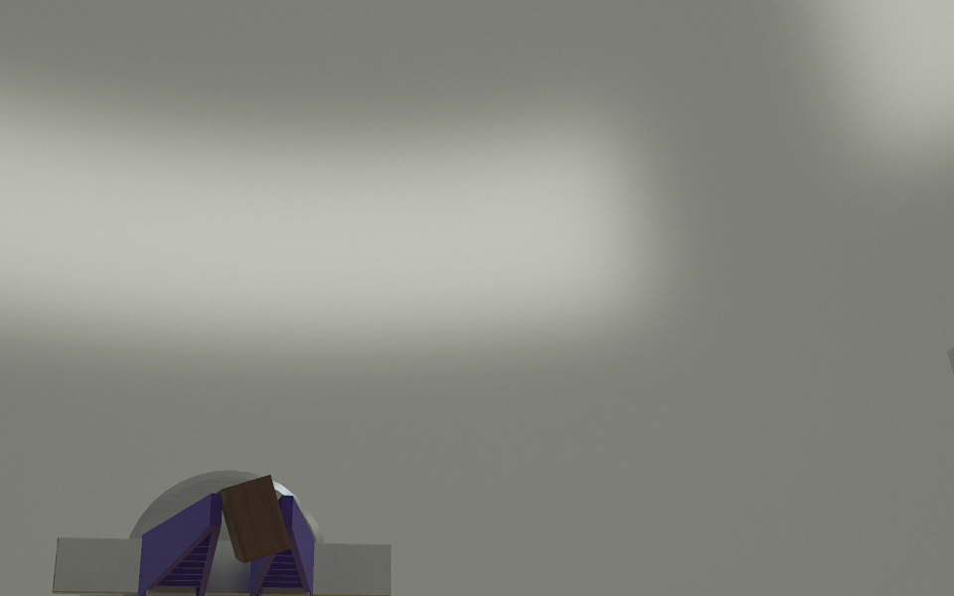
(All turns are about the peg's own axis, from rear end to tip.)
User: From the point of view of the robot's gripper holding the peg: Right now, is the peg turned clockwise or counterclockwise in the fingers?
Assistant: clockwise
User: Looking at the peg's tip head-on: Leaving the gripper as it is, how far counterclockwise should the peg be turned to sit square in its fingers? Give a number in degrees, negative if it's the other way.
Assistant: -18.7
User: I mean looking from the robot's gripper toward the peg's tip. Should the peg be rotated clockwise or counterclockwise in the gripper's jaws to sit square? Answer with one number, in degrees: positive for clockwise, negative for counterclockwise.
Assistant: -18.7
